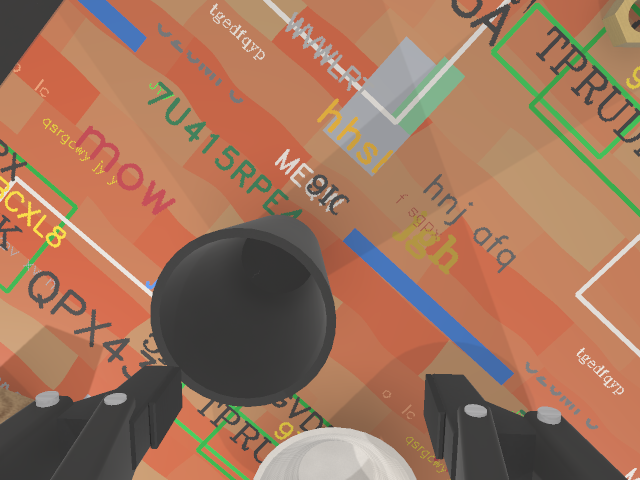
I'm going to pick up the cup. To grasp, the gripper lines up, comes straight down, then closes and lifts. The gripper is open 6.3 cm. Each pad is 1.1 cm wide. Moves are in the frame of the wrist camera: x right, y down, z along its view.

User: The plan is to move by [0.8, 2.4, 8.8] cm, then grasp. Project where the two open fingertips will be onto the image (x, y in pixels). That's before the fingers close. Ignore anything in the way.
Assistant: [254, 384] and [401, 388]

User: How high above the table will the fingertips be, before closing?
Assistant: 8.1 cm

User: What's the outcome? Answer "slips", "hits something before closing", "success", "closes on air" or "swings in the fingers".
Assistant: hits something before closing

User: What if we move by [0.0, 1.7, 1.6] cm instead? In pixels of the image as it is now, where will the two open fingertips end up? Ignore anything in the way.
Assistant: [196, 430] and [413, 438]

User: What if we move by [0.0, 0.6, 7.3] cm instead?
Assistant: [229, 351] and [387, 355]
